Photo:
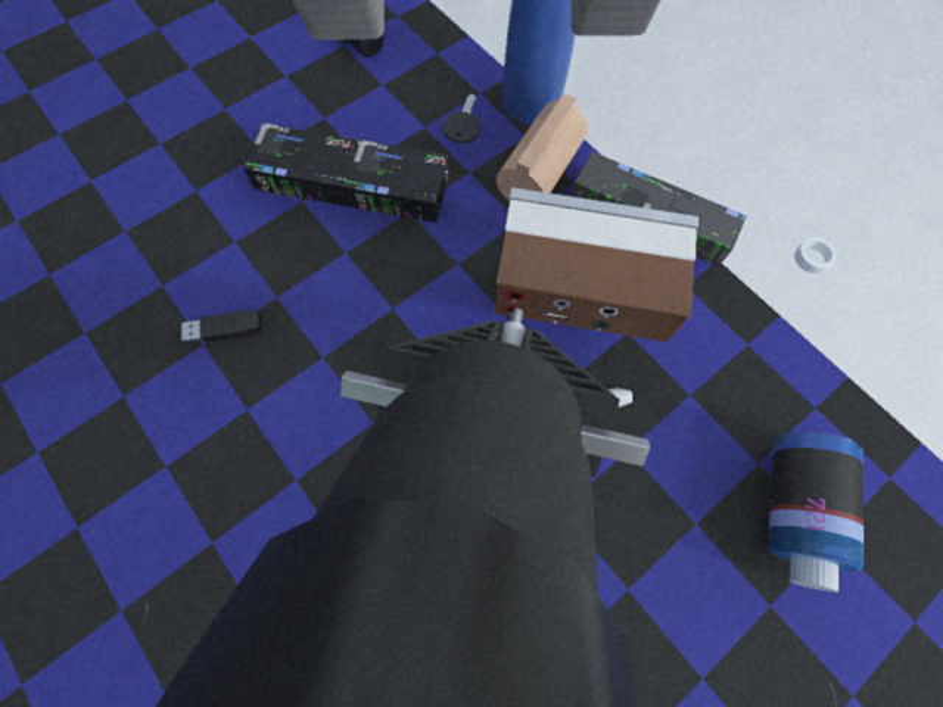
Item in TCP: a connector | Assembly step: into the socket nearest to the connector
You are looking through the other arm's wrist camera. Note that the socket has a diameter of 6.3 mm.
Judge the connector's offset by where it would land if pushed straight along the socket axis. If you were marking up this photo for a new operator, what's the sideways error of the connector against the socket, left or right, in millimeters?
Right, 3 mm
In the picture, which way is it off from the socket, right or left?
right
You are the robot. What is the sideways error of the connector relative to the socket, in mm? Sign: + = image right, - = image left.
+3 mm
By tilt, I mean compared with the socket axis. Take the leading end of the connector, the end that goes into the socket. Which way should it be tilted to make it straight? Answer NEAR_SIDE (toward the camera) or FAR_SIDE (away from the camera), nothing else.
NEAR_SIDE
